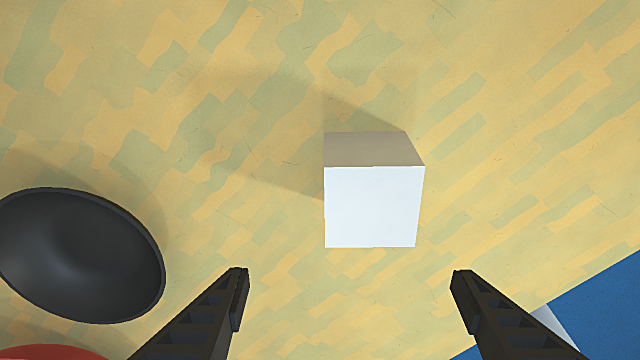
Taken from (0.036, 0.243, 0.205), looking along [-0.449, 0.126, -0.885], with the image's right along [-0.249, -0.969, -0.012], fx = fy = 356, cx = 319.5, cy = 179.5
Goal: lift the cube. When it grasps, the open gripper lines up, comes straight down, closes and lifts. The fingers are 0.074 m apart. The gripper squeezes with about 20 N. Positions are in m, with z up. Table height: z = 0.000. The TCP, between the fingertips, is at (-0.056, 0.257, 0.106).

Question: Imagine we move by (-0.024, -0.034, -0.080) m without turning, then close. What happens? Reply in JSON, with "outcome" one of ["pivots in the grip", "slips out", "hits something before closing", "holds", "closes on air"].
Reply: {"outcome": "hits something before closing"}

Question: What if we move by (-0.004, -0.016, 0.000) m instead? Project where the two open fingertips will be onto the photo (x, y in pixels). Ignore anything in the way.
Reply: (294, 277) and (496, 279)

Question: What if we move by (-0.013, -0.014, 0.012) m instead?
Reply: (292, 320) and (505, 323)

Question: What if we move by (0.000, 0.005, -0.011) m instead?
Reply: (242, 260) and (429, 261)

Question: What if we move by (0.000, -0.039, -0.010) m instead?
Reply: (350, 239) and (546, 241)

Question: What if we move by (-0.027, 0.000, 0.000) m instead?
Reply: (271, 325) and (456, 327)

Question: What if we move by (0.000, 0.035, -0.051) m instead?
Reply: (202, 217) and (348, 219)

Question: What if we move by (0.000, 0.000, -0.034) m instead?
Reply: (263, 223) and (427, 225)

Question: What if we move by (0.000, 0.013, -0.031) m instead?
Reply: (234, 233) and (399, 235)
